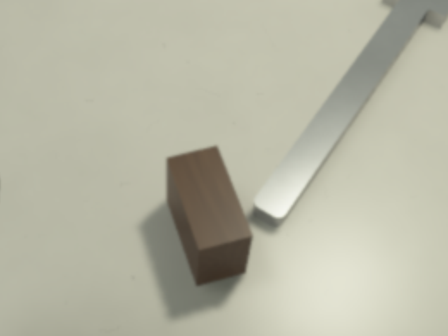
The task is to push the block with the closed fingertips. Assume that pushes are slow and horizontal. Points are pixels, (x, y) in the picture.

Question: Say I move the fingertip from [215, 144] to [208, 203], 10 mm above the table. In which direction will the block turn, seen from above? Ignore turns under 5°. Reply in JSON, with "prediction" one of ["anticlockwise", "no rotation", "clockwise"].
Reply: {"prediction": "no rotation"}

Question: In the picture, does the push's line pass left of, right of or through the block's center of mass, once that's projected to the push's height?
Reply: Through it

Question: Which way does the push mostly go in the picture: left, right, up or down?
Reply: down
